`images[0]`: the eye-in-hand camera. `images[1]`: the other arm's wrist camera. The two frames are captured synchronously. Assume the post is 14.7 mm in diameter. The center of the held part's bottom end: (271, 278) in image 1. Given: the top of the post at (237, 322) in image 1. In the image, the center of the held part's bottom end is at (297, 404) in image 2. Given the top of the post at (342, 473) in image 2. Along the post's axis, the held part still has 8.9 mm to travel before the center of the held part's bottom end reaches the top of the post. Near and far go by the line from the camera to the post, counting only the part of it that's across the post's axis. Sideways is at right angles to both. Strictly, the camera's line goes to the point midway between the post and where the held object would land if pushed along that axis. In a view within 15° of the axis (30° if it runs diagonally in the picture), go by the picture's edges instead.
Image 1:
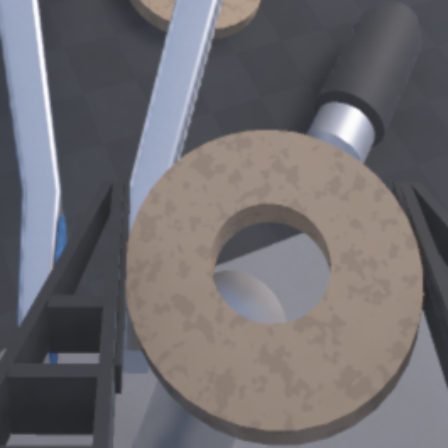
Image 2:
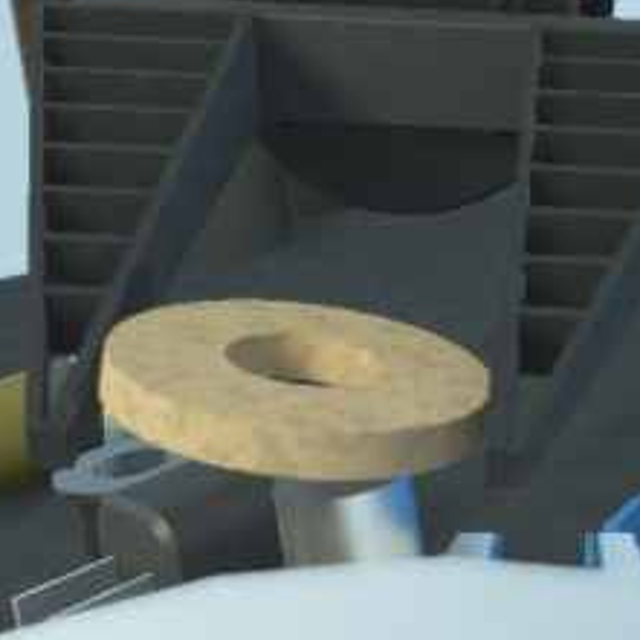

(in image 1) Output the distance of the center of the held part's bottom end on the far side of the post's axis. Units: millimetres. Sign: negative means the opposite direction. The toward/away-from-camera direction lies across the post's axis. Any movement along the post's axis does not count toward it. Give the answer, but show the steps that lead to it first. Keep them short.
Image 1: bottom at (271, 278), post at (237, 322)
Image 2: bottom at (297, 404), post at (342, 473)
Let g be the gap along the axis, d the offset away from image 1's camera, and s the offset to the right in image 1
s ≈ 1.6 mm
In image 1 it looks 7.1 mm out along the axis: 0.46 g + 0.89 d - 0.01 s = 7.1
In image 2 it looks 7.8 mm out along the axis: 0.94 g - 0.26 d + 0.23 s = 7.8
Solving: g = 8.9 mm, d = 3.4 mm
=> +3.4
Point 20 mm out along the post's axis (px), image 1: (270, 252)
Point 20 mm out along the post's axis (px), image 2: (314, 292)
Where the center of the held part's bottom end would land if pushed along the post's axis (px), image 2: (310, 484)
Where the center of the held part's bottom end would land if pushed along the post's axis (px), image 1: (257, 308)

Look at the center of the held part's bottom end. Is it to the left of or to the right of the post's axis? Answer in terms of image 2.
Left
